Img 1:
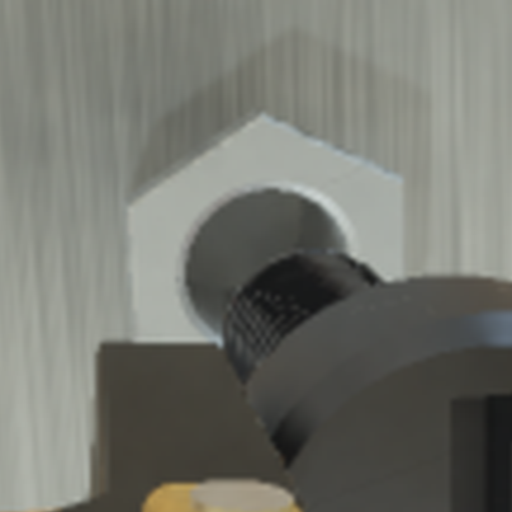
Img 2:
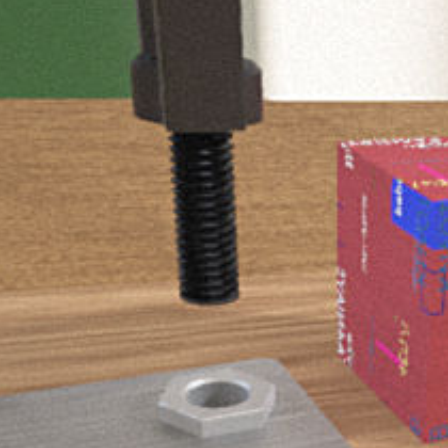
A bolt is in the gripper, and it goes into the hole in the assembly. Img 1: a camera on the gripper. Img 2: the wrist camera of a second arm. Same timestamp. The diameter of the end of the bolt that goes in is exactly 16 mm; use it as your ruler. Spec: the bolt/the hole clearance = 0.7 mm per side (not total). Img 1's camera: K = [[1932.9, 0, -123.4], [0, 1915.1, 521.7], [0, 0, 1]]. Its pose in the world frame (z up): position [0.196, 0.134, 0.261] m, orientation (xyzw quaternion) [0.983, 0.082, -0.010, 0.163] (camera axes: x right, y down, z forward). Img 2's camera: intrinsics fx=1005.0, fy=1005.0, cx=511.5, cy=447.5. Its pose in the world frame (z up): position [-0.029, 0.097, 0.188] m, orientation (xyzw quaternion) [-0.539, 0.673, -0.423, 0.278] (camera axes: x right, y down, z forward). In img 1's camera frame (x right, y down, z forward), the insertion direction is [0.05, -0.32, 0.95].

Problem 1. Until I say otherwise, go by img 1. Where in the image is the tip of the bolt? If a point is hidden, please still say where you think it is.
x=306, y=329
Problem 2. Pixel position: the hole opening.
x=268, y=272
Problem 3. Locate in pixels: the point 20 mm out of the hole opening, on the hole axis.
x=299, y=312
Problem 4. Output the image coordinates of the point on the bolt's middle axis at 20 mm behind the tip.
x=352, y=387
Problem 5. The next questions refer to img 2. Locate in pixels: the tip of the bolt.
x=209, y=296
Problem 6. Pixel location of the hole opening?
x=217, y=392
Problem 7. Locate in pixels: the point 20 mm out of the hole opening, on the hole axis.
x=212, y=325
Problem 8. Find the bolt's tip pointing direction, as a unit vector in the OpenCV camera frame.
[-0.09, 0.88, 0.47]
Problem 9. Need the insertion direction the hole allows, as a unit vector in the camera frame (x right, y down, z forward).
[-0.08, 0.87, 0.49]
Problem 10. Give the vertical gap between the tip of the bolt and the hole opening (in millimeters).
28.7
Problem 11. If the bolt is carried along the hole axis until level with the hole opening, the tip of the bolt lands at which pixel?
x=216, y=393
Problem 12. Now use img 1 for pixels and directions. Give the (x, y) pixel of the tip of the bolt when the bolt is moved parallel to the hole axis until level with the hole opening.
x=262, y=269
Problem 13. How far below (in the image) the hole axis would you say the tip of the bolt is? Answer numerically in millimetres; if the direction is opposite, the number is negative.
-0.3
